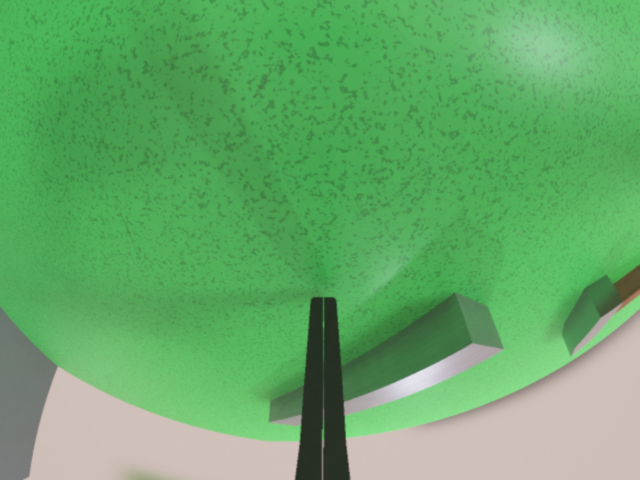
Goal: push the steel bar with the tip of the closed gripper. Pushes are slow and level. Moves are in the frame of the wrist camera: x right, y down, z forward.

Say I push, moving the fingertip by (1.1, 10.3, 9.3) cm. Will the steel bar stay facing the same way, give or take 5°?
Yes.
